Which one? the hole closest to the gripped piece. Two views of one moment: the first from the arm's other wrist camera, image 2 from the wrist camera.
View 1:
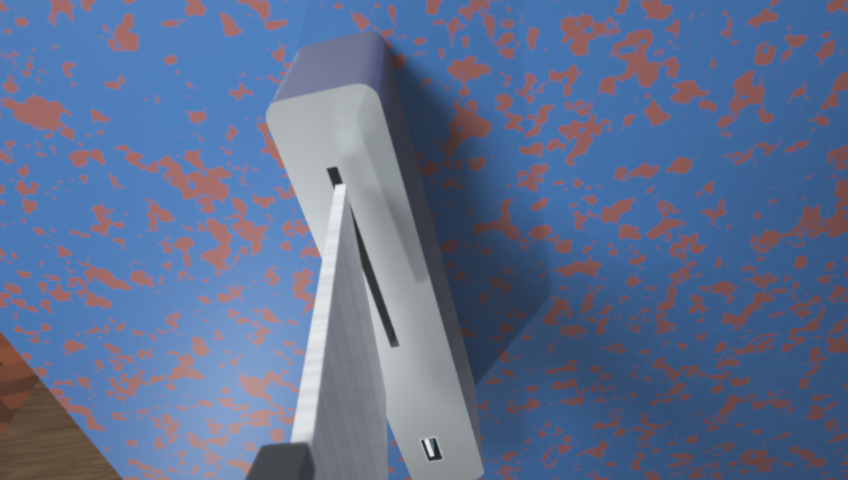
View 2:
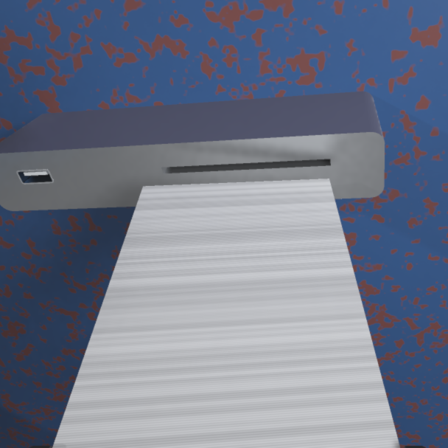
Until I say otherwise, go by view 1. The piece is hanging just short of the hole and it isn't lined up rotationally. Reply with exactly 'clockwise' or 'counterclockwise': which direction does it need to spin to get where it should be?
counterclockwise

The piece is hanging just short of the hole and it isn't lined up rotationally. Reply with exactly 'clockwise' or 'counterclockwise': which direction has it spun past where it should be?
clockwise

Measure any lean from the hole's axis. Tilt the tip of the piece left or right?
Right

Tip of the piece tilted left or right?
Left

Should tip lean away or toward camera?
toward
